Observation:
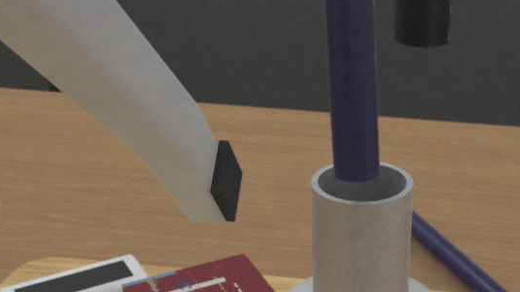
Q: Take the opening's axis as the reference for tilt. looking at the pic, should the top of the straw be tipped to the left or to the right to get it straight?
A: right
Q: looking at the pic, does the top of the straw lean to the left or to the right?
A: left
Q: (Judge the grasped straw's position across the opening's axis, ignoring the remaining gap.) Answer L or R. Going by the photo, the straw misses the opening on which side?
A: L
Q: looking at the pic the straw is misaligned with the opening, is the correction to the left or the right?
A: to the right
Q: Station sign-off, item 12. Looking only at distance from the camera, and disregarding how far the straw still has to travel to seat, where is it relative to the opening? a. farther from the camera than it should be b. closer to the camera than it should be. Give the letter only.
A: b
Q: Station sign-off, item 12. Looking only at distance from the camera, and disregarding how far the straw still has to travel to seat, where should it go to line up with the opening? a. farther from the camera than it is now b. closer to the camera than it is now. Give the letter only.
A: a
